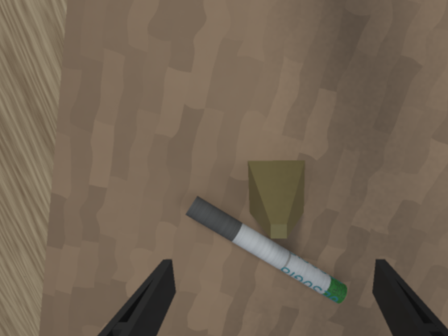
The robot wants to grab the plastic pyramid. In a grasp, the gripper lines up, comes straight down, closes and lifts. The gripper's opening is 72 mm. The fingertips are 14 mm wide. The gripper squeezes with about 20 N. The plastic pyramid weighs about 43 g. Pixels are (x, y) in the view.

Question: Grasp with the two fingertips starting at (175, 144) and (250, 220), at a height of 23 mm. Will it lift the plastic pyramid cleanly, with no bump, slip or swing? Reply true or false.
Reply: false
